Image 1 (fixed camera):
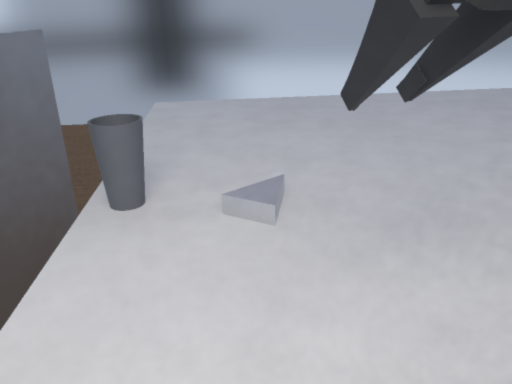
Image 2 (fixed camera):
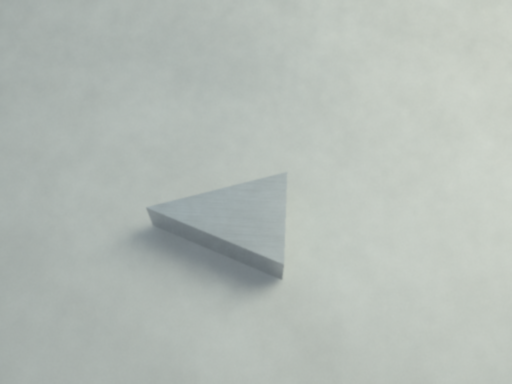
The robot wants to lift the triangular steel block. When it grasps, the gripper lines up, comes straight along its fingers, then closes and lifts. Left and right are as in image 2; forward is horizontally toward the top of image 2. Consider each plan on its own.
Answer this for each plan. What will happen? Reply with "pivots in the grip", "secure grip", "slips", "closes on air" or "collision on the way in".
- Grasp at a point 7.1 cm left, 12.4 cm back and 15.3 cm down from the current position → slips
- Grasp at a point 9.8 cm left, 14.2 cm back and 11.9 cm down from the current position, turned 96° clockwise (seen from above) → closes on air
